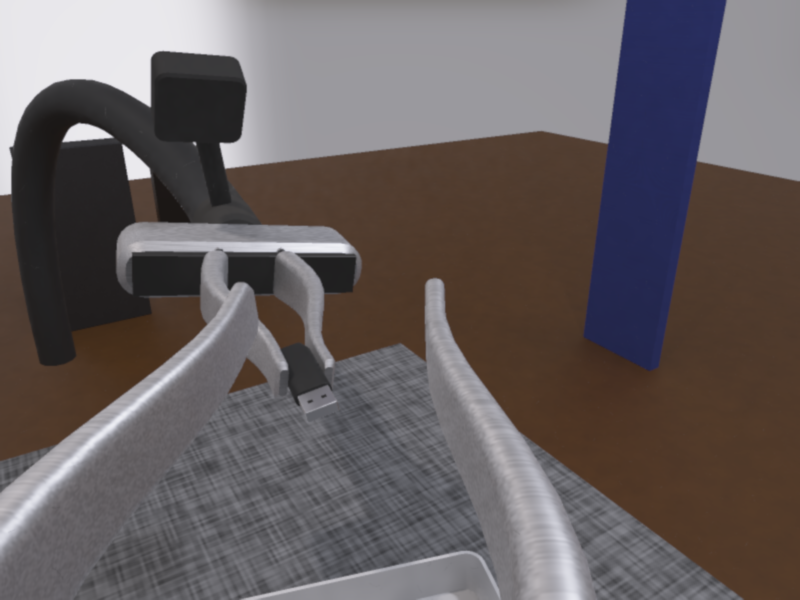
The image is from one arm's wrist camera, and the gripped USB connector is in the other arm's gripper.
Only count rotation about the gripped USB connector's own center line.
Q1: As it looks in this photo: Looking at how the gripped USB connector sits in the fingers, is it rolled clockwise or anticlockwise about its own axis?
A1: Anticlockwise

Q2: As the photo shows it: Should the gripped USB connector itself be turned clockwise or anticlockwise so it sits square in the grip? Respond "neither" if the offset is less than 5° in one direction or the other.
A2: Clockwise

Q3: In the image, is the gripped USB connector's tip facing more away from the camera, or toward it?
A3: Toward

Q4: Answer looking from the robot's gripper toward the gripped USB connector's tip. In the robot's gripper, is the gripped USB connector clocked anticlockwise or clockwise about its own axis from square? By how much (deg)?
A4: Clockwise, 19°

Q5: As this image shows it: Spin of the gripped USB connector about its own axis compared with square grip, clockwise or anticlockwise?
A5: Anticlockwise
